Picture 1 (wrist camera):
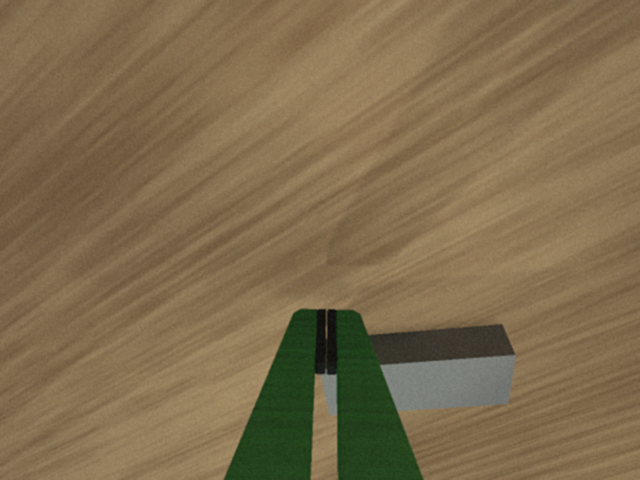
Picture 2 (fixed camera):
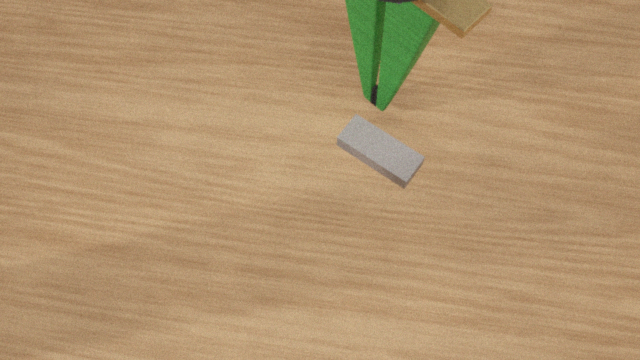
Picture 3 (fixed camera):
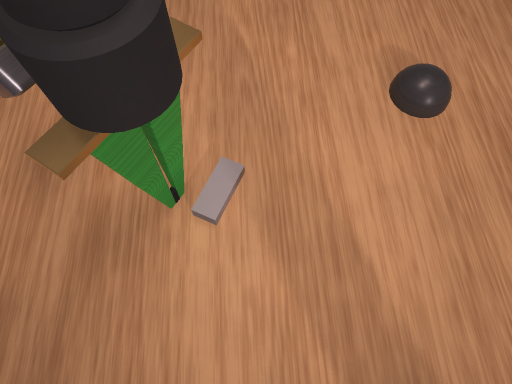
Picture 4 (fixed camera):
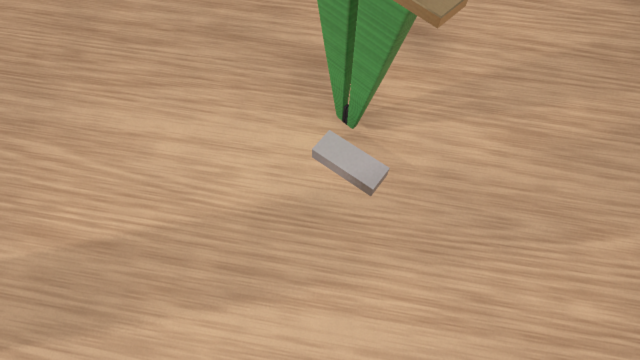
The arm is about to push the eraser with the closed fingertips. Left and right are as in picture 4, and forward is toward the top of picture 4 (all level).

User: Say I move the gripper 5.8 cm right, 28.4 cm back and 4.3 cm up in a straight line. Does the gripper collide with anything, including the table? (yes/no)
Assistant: yes
